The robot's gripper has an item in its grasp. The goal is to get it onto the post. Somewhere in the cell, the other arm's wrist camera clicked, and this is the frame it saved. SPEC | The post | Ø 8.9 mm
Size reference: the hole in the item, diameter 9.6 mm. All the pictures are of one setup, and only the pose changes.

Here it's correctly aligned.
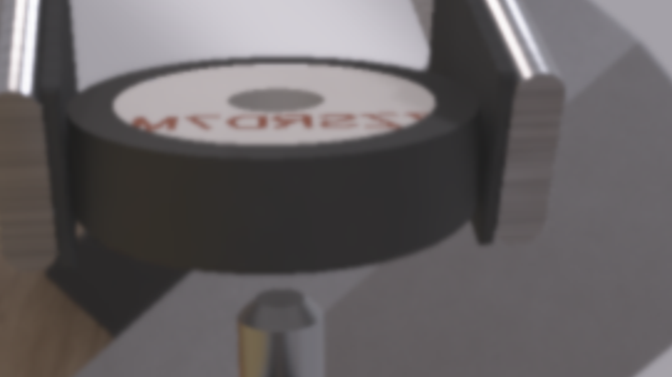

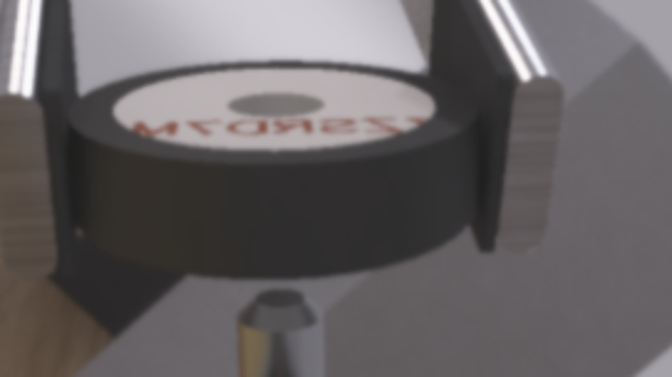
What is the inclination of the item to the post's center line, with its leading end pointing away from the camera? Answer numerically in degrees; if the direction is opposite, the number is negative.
0

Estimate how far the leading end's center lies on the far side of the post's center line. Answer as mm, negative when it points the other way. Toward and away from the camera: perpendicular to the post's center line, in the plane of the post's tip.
0.0
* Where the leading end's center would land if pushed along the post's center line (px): [280, 297]

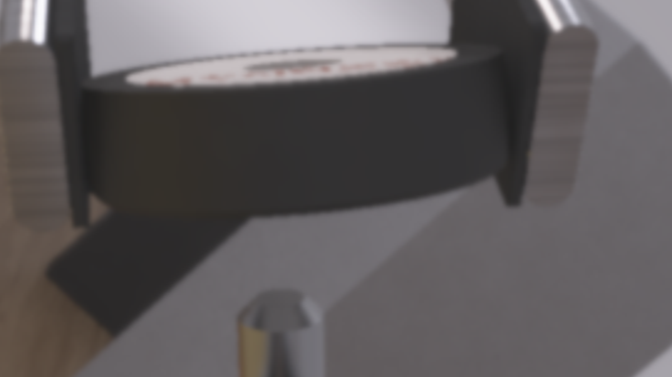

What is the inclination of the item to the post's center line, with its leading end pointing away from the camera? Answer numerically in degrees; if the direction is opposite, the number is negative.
-8

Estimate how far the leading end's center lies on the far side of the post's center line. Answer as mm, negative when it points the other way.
-4.7
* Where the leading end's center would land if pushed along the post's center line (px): [304, 315]

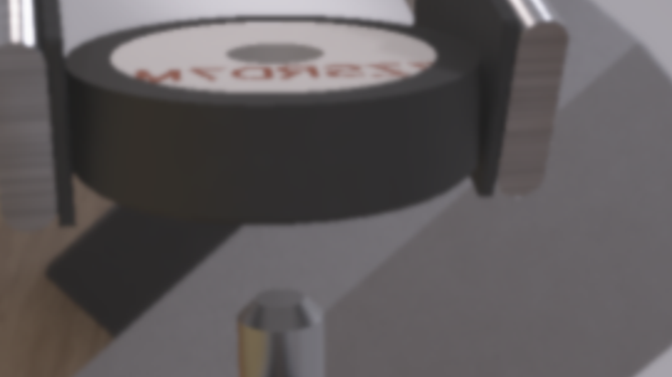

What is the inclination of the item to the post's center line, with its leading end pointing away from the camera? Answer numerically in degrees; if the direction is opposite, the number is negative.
0

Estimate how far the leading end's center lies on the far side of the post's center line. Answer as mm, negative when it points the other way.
0.0
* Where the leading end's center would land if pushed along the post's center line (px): [280, 297]

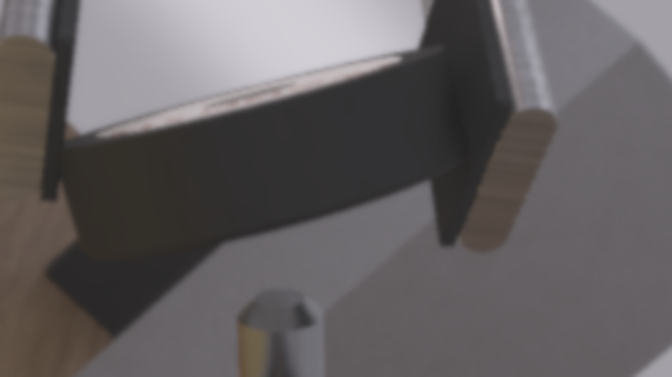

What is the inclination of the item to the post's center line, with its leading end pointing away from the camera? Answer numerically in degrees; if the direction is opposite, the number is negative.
-11

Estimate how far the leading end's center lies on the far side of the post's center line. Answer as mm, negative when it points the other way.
+0.2
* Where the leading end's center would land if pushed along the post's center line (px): [280, 297]
